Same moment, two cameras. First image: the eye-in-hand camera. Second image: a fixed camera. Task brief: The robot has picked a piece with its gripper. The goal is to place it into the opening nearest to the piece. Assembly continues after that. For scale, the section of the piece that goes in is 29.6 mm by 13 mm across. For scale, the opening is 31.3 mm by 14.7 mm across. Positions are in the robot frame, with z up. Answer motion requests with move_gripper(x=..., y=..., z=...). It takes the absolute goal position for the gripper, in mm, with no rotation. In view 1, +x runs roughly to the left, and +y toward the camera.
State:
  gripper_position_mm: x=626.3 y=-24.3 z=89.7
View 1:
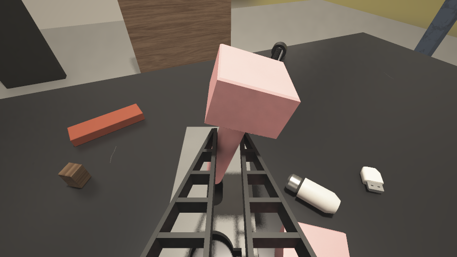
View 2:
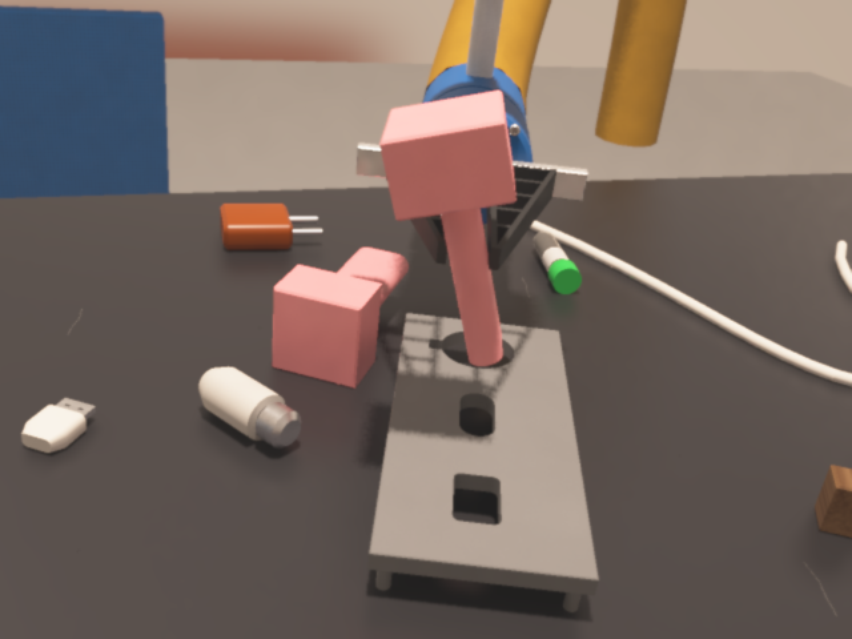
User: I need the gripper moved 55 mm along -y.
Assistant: move_gripper(x=626.3, y=-79.3, z=89.7)
